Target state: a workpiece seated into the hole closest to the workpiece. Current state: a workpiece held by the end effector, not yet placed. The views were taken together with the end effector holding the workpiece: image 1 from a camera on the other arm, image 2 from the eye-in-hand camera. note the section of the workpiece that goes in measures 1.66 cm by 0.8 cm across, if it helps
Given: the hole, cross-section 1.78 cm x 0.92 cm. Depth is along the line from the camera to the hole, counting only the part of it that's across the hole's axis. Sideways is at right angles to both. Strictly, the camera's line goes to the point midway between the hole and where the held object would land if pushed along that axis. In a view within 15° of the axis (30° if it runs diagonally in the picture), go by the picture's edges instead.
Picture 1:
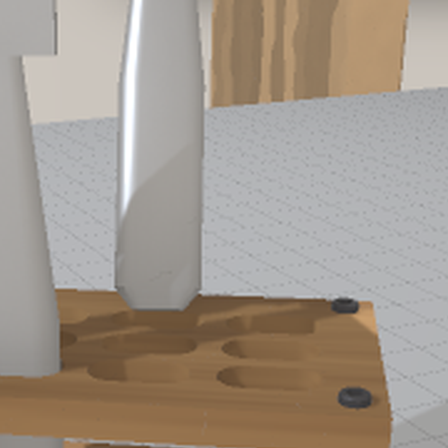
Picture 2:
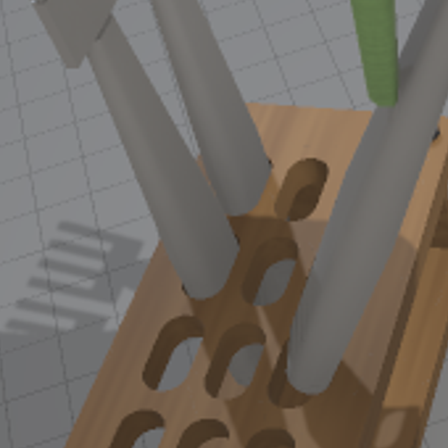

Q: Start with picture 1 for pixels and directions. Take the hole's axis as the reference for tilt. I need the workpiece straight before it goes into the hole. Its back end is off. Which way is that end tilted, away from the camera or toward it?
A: Away from the camera.
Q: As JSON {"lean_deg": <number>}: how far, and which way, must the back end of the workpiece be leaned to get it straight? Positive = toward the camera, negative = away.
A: {"lean_deg": 26.2}
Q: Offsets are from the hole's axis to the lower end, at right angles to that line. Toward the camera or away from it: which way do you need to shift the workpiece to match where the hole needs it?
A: Toward
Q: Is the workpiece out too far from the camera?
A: Yes
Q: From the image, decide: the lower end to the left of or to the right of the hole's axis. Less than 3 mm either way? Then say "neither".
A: neither
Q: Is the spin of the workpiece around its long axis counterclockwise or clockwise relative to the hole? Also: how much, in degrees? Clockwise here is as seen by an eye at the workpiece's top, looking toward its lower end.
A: counterclockwise, 12.4°
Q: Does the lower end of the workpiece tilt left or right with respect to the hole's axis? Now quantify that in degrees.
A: left, 0.7°
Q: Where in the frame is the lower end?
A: x=157, y=309
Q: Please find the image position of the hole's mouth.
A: x=156, y=319
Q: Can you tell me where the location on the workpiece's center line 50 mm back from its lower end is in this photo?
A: x=162, y=50
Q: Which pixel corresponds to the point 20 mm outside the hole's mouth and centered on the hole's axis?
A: x=157, y=216
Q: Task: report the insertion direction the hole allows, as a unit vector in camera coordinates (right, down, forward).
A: [0.01, 0.91, 0.41]
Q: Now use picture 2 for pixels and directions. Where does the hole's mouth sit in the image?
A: x=298, y=368
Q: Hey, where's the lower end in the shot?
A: x=305, y=365
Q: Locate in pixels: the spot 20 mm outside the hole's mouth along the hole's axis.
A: x=268, y=297
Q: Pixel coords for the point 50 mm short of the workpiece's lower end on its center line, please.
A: x=382, y=178
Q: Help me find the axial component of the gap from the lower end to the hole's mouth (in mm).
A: 1.3 mm
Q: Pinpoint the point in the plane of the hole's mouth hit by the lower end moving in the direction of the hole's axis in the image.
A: x=307, y=369
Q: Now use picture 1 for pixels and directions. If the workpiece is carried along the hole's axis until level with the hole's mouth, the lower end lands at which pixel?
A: x=157, y=316
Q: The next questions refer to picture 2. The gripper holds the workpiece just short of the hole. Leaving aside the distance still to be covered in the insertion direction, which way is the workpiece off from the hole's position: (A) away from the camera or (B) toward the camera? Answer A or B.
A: B
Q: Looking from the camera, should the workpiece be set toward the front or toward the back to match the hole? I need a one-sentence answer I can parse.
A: It should be set toward the back.
